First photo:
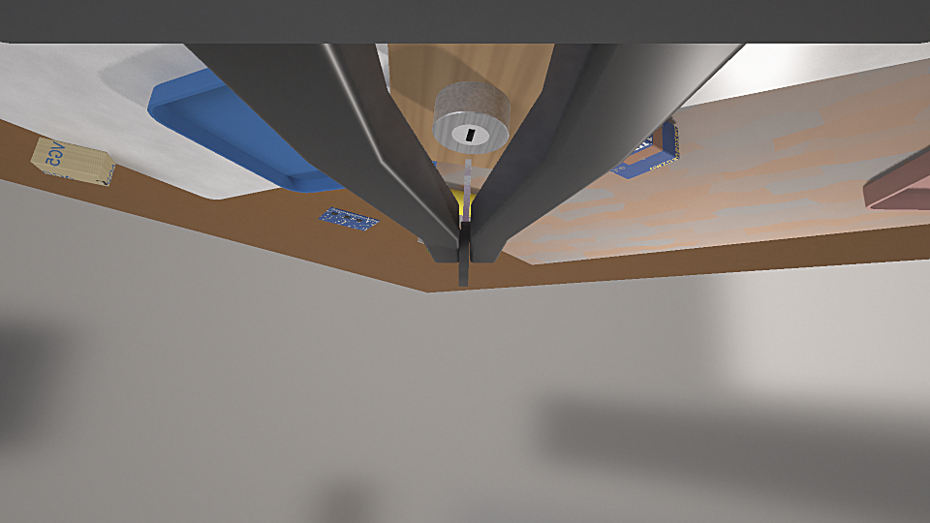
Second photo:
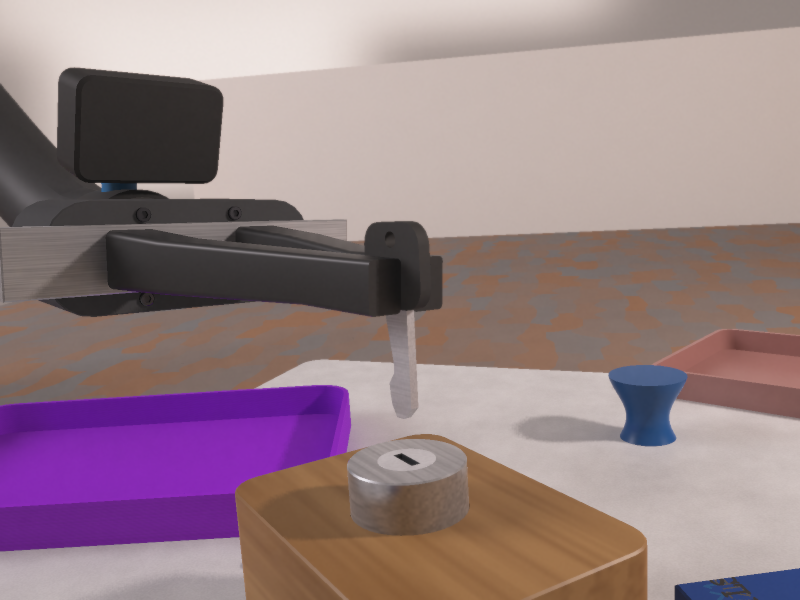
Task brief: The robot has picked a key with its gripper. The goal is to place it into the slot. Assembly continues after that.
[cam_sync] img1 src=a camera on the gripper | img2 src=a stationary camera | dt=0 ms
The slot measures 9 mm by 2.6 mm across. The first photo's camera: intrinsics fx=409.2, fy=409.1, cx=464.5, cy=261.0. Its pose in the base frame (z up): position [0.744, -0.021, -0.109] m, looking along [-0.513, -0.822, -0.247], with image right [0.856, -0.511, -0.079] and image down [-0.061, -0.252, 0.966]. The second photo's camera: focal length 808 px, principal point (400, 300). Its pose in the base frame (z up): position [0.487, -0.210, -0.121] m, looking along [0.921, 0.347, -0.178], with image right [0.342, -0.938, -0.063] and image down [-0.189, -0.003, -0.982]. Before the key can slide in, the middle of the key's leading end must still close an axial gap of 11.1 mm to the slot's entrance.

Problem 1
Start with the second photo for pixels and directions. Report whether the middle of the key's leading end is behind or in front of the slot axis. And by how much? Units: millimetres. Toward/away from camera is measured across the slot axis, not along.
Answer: 0.0 mm
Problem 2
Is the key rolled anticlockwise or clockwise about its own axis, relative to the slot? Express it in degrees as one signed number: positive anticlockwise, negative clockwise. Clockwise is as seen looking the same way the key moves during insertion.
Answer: +8
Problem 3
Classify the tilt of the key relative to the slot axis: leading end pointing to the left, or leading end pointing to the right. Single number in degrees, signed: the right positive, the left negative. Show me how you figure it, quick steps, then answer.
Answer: Leading end at (404, 417)
30 mm back along its center line: (398, 297)
If it were straight, that would be at (396, 298)
The difference has a component of 1.8 px to the right
At about 4.13 px/mm, that's 1.8 / 4.13 = 0.4 mm
Its rear end leans asin(0.4 / 30) = 1° that way, so its leading end points to the left
=> -1
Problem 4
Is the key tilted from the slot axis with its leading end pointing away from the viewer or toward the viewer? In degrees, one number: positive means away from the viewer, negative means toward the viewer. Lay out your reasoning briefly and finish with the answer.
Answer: Leading end at (404, 417)
30 mm back along its center line: (398, 297)
If it were straight, that would be at (396, 298)
The difference has a component of 1.0 px away from the viewer
At about 0.72 px/mm, that's 1.0 / 0.72 = 1.4 mm
Its rear end leans asin(1.4 / 30) = 3° that way, so its leading end points toward the viewer
=> -3
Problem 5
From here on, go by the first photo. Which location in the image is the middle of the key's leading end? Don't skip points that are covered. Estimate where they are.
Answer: (468, 160)
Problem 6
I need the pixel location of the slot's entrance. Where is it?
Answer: (470, 135)
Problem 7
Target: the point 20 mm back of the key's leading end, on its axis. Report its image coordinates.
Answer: (466, 208)
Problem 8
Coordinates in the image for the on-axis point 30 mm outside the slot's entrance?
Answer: (464, 206)
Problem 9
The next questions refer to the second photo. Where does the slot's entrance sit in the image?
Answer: (406, 459)
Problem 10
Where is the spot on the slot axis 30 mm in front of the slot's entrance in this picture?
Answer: (399, 343)
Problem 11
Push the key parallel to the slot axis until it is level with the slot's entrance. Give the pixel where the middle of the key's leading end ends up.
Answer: (406, 459)
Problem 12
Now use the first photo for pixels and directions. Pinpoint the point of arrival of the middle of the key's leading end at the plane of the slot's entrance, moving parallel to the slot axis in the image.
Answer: (470, 135)
